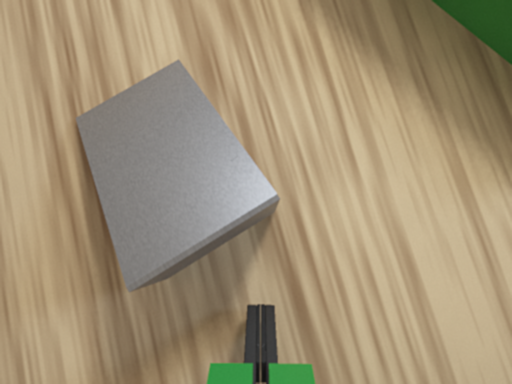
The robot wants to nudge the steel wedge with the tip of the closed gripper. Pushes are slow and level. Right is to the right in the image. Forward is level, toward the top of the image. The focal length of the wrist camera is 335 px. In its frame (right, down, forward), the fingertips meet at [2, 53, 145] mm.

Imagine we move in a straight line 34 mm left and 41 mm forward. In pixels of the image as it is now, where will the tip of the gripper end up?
[186, 218]

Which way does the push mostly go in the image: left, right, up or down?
up

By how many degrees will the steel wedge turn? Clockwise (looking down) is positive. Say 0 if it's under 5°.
11
